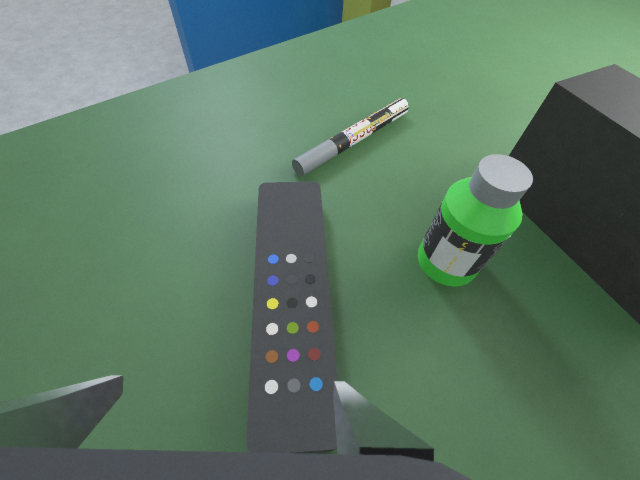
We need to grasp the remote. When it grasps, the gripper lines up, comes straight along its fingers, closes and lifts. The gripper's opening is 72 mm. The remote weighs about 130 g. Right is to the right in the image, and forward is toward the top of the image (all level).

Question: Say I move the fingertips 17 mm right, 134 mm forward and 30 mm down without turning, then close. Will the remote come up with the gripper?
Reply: No.

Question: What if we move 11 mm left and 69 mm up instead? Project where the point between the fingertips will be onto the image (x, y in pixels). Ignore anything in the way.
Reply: (95, 305)

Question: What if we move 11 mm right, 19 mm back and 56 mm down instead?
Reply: (270, 458)

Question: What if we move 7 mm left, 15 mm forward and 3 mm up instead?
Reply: (213, 341)

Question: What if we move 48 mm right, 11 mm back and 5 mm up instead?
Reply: (371, 421)
